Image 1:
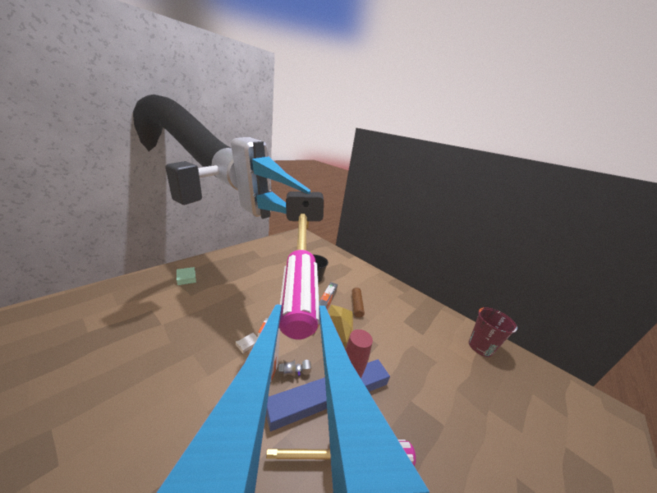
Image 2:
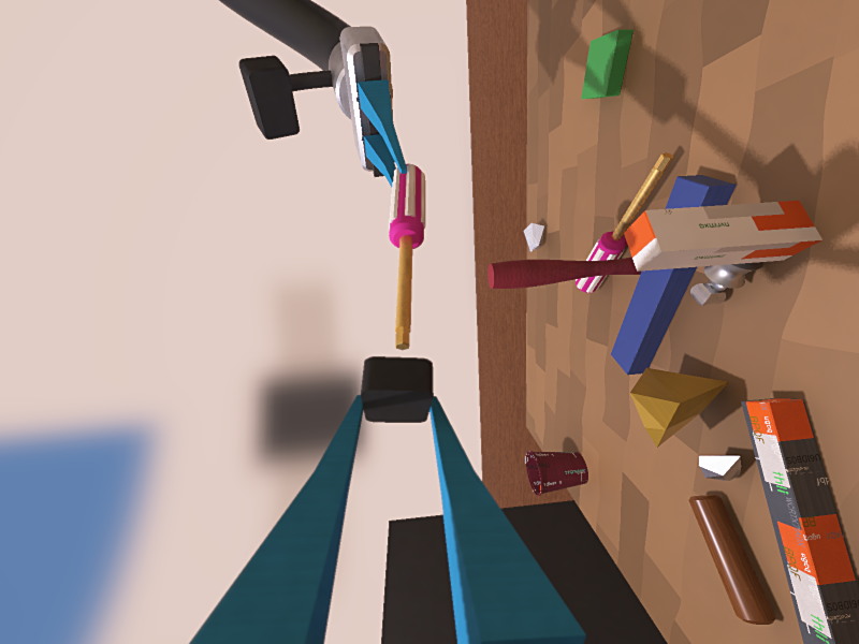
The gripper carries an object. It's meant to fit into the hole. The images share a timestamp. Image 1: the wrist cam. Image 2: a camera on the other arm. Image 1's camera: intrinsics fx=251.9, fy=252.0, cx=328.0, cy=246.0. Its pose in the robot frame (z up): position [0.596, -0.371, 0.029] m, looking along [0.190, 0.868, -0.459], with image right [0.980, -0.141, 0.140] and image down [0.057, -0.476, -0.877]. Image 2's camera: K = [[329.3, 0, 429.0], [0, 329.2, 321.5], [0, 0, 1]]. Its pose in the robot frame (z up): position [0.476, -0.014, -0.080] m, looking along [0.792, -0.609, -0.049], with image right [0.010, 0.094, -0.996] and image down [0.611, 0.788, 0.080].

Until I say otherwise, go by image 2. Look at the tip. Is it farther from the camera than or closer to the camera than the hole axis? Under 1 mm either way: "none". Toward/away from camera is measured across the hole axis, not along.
closer

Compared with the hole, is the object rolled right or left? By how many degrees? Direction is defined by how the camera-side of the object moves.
Hard to tell from this view: somewhere between 4 degrees left and 27 degrees right. A closer look or another angle would help.

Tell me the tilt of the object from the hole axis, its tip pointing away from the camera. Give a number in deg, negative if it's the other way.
0
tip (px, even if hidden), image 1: (302, 216)
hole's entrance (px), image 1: (305, 203)
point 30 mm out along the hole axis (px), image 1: (305, 215)
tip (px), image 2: (402, 347)
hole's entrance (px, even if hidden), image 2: (383, 377)
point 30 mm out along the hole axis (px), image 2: (387, 326)
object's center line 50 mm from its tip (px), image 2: (405, 274)
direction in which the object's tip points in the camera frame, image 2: [0.01, 0.83, -0.56]
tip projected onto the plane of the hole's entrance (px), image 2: (401, 375)
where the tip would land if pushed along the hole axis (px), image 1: (303, 210)

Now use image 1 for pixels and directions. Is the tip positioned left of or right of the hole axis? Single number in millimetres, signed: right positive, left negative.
-2.8

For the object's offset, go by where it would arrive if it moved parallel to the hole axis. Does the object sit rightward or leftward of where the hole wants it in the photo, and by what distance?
Leftward, 2.8 mm
